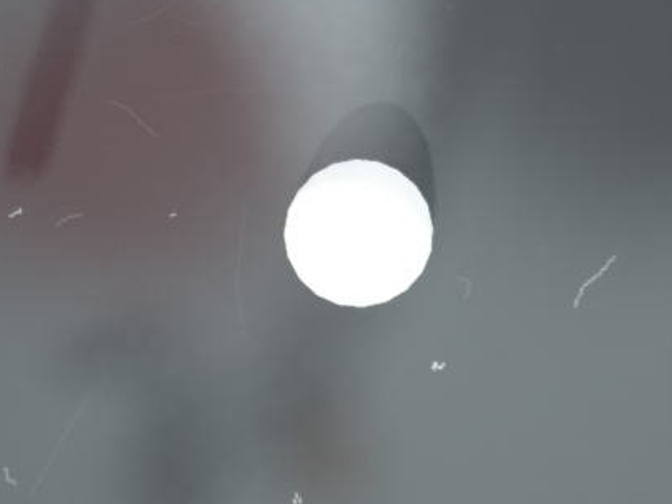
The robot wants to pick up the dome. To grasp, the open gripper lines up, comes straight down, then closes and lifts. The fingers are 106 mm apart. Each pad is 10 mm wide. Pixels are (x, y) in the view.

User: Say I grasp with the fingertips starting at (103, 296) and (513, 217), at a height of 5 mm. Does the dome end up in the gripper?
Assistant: Yes
